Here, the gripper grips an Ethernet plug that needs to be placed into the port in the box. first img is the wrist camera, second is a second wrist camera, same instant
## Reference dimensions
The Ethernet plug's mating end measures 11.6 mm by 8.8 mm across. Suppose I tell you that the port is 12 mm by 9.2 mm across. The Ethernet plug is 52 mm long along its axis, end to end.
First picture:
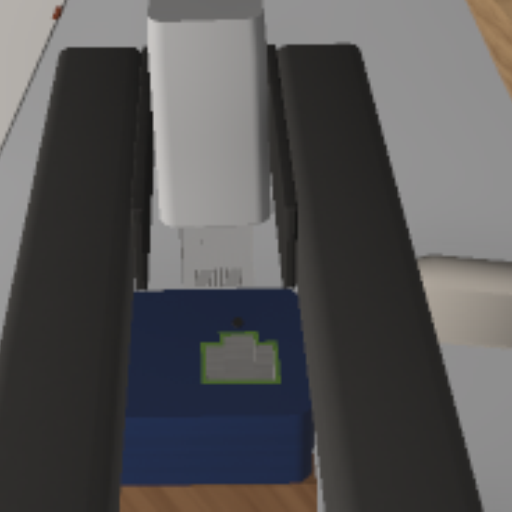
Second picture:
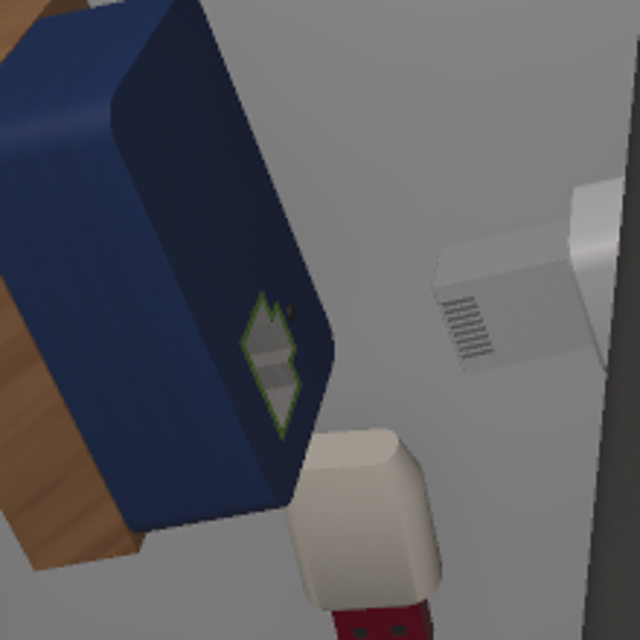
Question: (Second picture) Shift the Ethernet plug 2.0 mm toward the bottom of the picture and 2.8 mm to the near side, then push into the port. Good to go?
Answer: Not yet. That move goes the wrong way. Move the Ethernet plug 2.0 mm toward the bottom of the picture and 2.8 mm to the far side. Then guide it straight in.
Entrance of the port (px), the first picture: x=240, y=362
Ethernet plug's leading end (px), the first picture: x=218, y=273
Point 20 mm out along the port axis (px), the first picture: x=238, y=274
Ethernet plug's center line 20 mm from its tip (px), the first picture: x=213, y=174
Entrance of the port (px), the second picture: x=271, y=365
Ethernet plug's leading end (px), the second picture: x=450, y=311
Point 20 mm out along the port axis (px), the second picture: x=448, y=331
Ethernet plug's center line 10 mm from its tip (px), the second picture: x=541, y=291
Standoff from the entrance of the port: 21.4 mm
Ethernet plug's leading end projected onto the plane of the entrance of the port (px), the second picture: x=259, y=347
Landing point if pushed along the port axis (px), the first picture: x=221, y=367
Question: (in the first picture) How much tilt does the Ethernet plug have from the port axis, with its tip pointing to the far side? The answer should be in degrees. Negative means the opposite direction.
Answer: -1
